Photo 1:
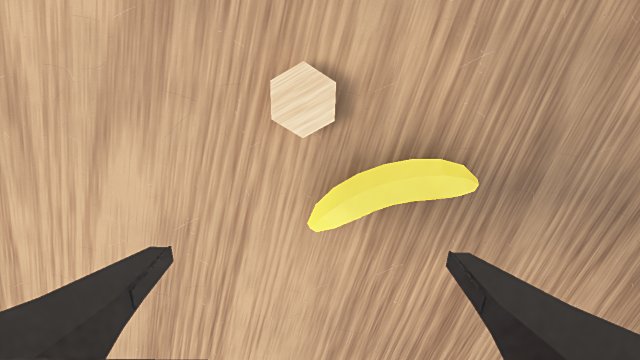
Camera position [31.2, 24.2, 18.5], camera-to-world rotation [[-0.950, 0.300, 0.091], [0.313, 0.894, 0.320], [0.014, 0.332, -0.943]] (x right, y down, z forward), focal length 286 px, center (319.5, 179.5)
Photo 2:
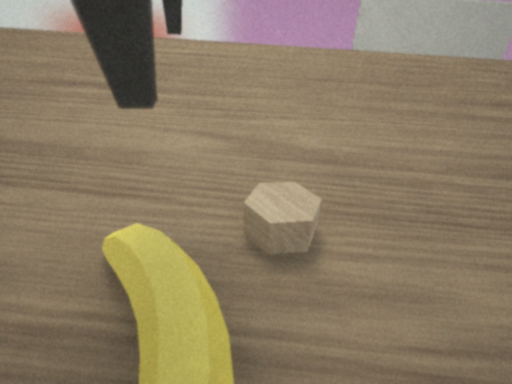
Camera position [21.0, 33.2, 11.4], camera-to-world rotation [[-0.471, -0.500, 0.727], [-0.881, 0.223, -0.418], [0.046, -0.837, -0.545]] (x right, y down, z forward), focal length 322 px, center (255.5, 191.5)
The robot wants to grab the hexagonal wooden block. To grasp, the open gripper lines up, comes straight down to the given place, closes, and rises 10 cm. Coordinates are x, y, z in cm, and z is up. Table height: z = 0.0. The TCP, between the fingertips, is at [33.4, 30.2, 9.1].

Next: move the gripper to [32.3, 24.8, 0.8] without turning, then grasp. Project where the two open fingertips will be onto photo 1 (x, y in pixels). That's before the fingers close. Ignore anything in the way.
[212, 93] and [390, 99]

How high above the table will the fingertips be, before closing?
0.8 cm

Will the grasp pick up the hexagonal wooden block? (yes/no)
yes

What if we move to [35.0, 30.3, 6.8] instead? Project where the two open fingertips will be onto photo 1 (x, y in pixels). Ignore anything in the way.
[166, 237] and [393, 242]

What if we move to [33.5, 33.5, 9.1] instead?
[210, 319] and [459, 322]

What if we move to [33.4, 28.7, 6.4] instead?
[186, 193] and [417, 199]

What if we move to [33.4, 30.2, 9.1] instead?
[173, 253] and [447, 258]

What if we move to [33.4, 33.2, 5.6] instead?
[231, 263] and [428, 266]

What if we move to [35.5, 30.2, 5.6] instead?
[168, 225] and [377, 229]

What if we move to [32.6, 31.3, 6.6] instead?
[224, 237] and [444, 241]

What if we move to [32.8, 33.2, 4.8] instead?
[245, 249] and [433, 253]
